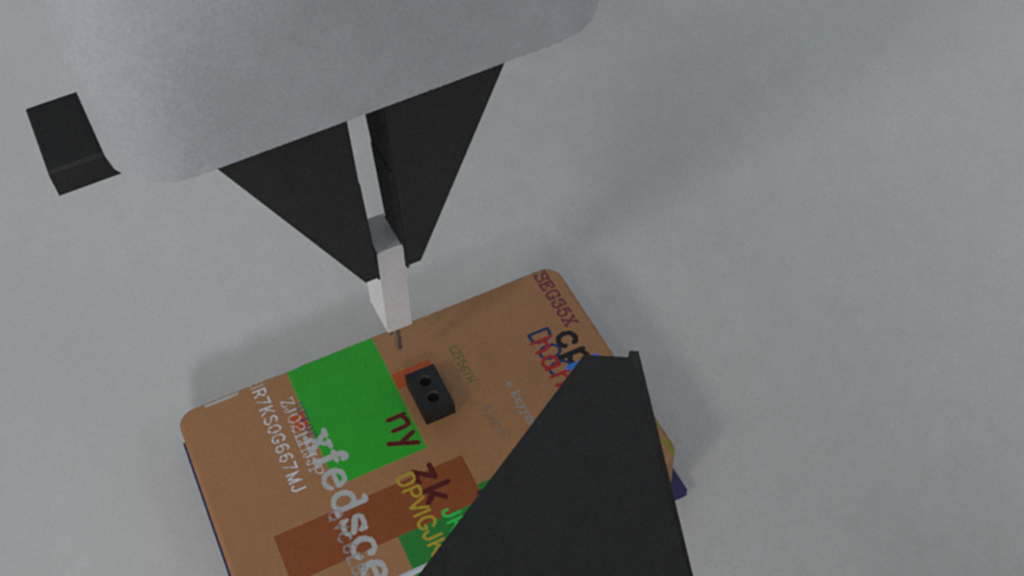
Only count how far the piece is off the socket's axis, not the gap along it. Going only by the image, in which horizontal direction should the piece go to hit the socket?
Rightward
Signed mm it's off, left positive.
5.8 mm
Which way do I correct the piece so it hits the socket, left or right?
right
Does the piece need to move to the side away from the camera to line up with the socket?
No
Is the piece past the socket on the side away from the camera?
Yes
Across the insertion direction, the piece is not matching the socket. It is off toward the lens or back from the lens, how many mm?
Back from the lens, 12.8 mm.
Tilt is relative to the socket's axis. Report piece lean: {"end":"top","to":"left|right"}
{"end":"top","to":"right"}
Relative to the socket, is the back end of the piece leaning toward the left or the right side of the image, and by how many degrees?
Toward the right side, 3 degrees
